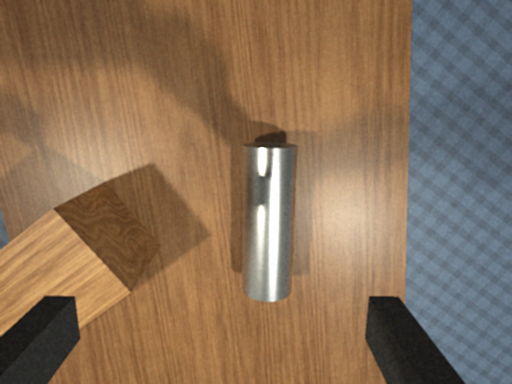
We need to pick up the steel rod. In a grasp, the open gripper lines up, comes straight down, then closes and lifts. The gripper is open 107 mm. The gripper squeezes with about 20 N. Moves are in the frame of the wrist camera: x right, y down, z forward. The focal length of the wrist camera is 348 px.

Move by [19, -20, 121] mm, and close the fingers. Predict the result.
It's held firmly, and lifts cleanly.
